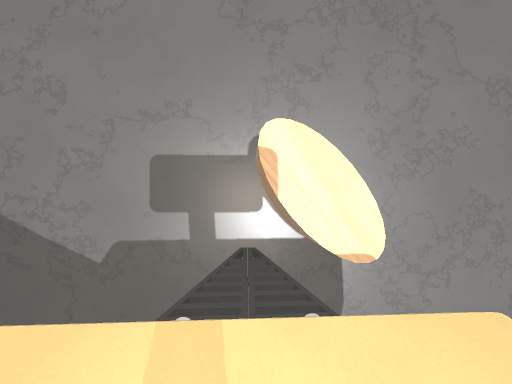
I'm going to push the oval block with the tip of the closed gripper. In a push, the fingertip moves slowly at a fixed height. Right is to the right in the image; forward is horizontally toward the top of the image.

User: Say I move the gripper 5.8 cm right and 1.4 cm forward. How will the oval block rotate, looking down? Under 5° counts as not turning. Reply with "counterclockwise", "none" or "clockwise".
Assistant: counterclockwise

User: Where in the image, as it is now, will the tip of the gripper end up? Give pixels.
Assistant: [350, 224]

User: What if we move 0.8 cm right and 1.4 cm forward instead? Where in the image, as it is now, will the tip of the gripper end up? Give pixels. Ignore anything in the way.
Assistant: [262, 225]
